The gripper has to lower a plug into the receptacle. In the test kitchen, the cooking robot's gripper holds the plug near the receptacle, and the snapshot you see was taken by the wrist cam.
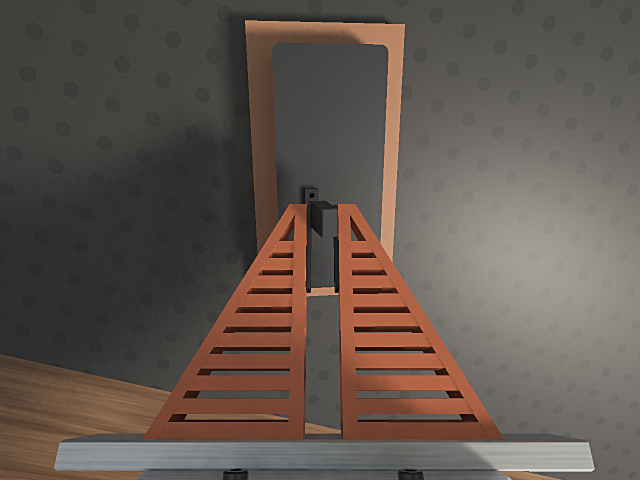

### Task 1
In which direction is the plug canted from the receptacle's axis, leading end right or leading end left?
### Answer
left

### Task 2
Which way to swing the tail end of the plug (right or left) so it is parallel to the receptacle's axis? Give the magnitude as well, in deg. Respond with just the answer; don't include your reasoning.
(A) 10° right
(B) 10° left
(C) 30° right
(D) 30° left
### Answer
B

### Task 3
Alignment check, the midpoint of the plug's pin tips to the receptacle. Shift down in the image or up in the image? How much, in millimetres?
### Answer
up, 0.6 mm

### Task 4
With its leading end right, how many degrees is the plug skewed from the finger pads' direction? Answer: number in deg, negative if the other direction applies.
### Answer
-16

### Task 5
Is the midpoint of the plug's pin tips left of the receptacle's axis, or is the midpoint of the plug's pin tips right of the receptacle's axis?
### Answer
left

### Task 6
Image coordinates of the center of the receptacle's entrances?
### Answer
[311, 200]

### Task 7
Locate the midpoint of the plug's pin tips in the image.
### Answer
[310, 207]

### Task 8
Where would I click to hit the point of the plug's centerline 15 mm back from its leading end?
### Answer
[323, 218]

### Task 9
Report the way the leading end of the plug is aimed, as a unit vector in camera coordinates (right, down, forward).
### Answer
[-0.28, -0.28, 0.92]

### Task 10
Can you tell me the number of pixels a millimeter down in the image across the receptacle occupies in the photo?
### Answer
2.8

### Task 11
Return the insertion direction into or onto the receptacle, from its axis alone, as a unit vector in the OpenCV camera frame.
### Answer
[-0.11, -0.29, 0.95]

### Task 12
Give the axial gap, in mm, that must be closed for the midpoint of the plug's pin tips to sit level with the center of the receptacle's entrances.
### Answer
Can't tell exactly from nearly end-on: roughly 0 to 13 mm. A side view would help.

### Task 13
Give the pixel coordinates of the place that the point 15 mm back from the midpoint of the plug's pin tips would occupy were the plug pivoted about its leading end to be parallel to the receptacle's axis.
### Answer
[314, 218]

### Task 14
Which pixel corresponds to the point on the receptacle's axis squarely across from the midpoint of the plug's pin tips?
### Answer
[314, 205]

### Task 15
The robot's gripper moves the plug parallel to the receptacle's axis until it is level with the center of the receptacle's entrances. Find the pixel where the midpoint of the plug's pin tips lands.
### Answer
[307, 202]
